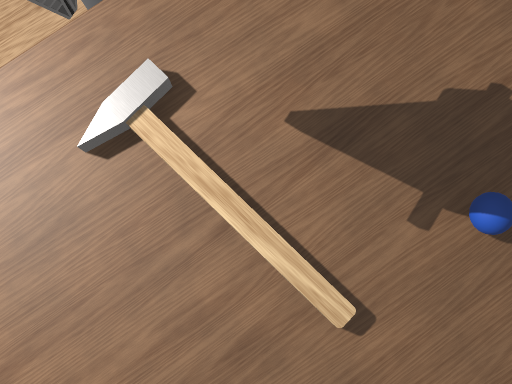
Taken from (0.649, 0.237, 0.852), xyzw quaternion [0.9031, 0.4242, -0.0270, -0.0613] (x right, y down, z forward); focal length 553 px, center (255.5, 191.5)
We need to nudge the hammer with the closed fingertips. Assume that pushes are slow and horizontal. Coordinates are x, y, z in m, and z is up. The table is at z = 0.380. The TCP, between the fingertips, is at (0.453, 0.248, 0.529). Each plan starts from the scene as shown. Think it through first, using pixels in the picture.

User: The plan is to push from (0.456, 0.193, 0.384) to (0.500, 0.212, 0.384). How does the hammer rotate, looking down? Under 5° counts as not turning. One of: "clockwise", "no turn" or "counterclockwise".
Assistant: Center of mass: (145, 119)
Path: (73, 125) to (121, 150)
Looking along the push, its line passes 0.033 m right of the center of mass.
Pushing on the right turns it counterclockwise.
Answer: counterclockwise

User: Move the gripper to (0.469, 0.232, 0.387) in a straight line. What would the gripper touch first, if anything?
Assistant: Path of the gripper's tip: (64, 8) to (116, 108)
Height above the table: 0.149 m to 0.007 m
After 0.128 m, a finger hits the hammer at (109, 96).
Answer: The hammer

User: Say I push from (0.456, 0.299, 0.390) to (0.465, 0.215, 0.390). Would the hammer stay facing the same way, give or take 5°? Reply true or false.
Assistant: Center of mass: (145, 119)
Path: (167, 49) to (97, 117)
Looking along the push, its line passes 0.032 m right of the center of mass.
Pushing on the right turns it counterclockwise.
Answer: false

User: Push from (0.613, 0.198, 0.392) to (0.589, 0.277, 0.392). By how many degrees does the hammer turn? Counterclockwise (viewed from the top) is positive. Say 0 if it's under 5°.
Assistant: Center of mass: (145, 119)
Path: (189, 262) to (245, 180)
Looking along the push, its line passes 0.100 m right of the center of mass.
Pushing on the right turns it counterclockwise.
Answer: 20

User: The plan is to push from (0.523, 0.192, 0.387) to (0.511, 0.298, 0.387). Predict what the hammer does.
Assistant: Center of mass: (145, 119)
Path: (118, 184) to (207, 97)
Looking along the push, its line passes 0.023 m right of the center of mass.
Pushing on the right turns it counterclockwise.
Answer: It slides, and turns counterclockwise by about 60° (seen from above).
